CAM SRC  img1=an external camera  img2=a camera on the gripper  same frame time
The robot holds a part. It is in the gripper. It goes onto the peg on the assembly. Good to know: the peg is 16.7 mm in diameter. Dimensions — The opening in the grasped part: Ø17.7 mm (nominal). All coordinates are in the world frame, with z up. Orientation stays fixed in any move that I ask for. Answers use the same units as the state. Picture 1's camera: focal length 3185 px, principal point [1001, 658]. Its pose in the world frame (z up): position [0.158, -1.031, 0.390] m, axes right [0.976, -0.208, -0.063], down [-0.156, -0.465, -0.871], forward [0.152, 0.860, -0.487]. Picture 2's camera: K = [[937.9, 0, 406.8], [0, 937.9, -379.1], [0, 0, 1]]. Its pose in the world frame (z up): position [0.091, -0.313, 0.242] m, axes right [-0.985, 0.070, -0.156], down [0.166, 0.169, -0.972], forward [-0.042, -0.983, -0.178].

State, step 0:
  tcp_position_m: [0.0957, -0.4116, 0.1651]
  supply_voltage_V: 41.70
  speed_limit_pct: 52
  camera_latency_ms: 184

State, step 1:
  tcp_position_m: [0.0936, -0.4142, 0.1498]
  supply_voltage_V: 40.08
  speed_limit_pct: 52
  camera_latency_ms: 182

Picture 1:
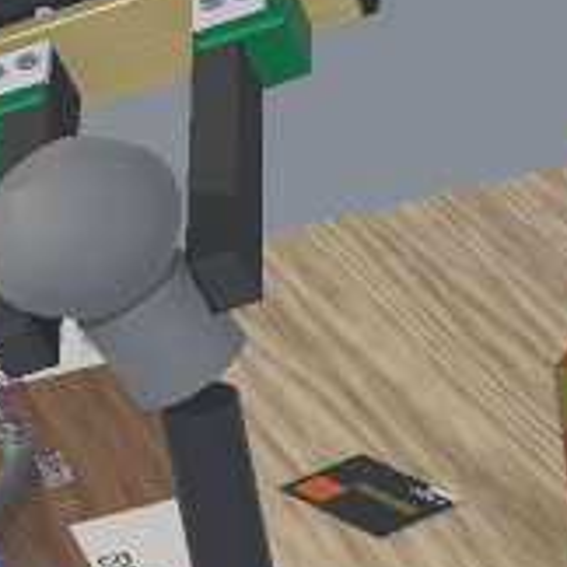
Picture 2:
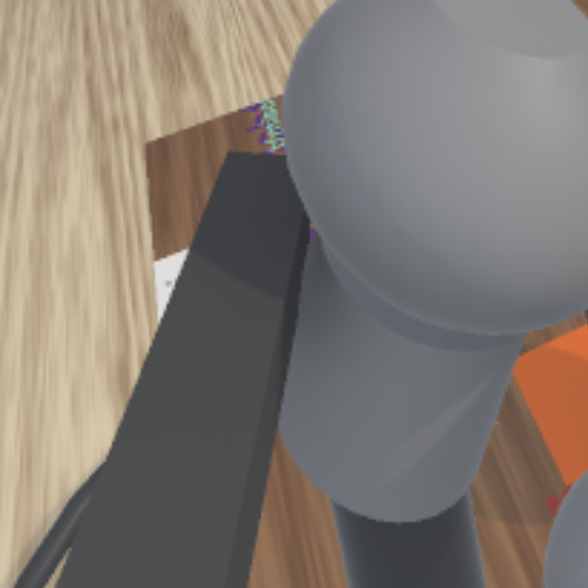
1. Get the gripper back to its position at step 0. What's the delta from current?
[0.0021, 0.0026, 0.0153]
